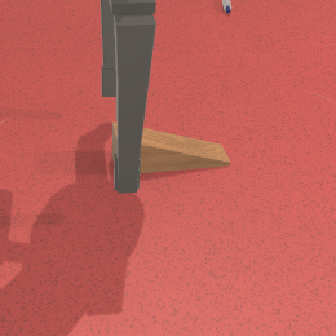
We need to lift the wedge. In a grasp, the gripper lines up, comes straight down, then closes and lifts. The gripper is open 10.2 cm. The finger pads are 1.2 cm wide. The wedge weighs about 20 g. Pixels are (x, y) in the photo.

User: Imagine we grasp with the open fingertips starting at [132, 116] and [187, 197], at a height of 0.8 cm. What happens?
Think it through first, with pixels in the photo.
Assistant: Way in: clear.
The fingers overlap it by 1.6 cm from their tips.
Width at the pads: 2.4 cm
Once gripped, the pads press on it about 5° from head-on.
Weight: about 20 g
Center of mass: [156, 150], 0.1 cm horizontally from the middle of where it's gripped
The pads can hold that.
Answer: It's held firmly, and lifts cleanly.
